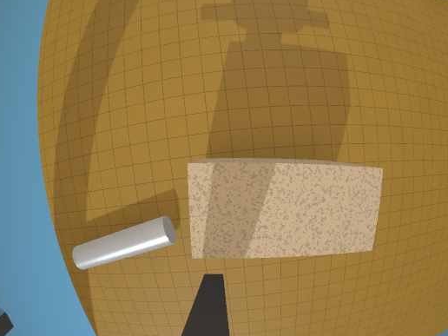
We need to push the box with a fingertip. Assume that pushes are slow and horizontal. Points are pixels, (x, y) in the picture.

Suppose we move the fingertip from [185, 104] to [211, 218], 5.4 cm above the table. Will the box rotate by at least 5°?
Yes
